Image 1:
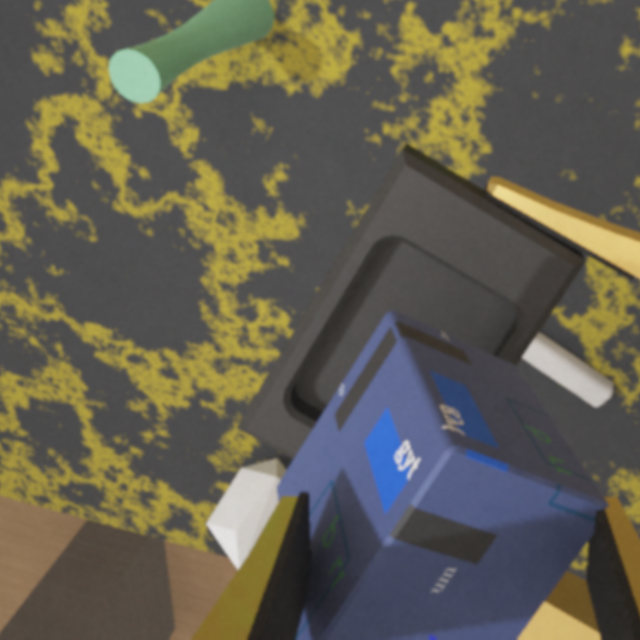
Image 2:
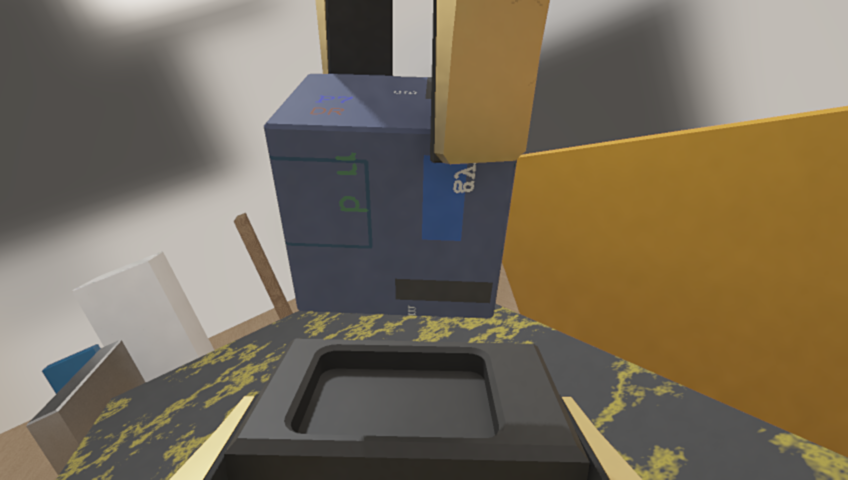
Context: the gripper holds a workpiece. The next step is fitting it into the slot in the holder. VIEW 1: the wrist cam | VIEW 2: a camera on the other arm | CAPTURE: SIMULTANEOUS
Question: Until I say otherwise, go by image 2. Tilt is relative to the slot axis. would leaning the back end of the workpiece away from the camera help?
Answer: yes
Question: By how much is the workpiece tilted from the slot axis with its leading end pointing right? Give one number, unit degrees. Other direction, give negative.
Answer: 0.6
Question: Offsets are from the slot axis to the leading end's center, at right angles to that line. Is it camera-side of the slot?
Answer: Yes.
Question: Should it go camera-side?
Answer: No.
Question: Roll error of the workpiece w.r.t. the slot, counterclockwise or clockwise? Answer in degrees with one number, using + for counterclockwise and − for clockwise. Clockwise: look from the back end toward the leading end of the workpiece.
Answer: -0.8
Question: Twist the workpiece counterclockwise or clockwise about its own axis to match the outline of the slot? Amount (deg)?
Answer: Counterclockwise, 0.8 degrees
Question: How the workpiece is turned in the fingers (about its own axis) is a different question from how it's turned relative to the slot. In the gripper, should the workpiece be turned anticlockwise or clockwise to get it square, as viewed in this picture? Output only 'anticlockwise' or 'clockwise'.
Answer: anticlockwise
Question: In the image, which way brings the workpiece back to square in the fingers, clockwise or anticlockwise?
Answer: anticlockwise
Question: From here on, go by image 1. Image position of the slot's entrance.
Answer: (402, 361)
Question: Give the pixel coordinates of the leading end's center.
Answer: (399, 426)
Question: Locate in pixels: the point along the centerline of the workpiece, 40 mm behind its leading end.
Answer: (454, 574)
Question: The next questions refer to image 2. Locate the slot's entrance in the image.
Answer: (399, 383)
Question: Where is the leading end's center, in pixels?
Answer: (400, 271)
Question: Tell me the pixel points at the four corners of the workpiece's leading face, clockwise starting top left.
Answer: (327, 233), (481, 239), (491, 318), (299, 311)
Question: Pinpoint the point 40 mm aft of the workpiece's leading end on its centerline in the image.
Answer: (398, 115)
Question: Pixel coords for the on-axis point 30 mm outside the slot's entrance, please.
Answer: (399, 281)
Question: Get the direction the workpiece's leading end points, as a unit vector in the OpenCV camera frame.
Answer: [-0.02, 0.82, 0.57]
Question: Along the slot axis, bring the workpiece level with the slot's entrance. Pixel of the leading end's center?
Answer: (400, 386)
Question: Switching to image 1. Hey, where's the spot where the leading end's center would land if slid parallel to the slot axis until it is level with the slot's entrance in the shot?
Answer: (408, 363)
